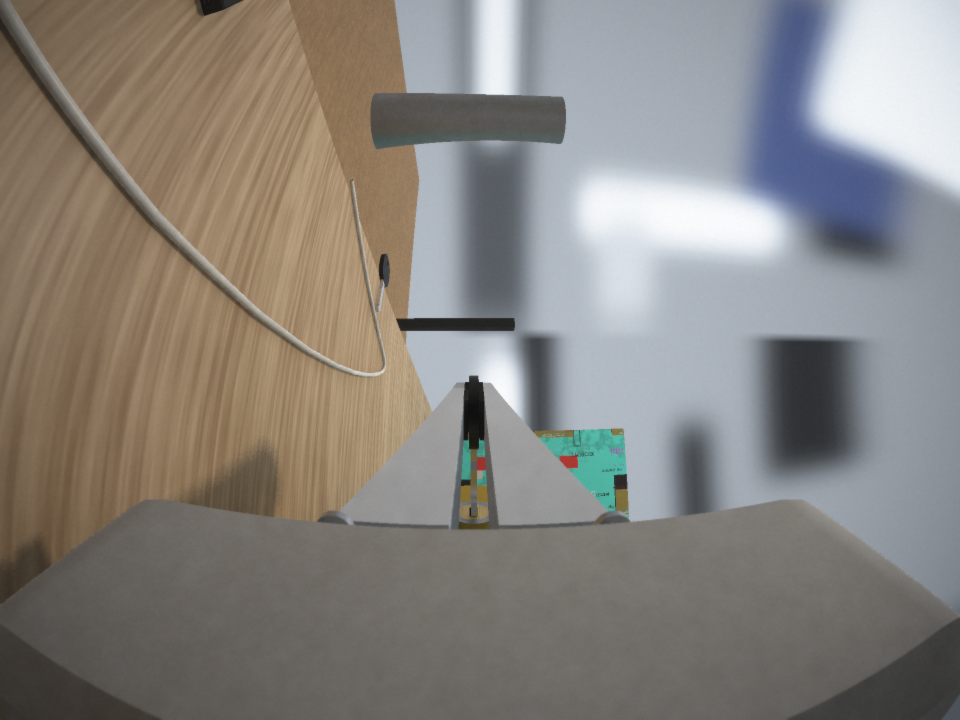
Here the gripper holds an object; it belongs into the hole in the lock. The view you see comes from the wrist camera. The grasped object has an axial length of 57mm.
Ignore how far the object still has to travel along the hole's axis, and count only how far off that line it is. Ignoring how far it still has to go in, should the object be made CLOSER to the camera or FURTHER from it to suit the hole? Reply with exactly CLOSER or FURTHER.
FURTHER
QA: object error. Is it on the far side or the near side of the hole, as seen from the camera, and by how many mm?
Near side, 2.5 mm
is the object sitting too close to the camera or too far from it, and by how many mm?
too close to the camera, 2.5 mm
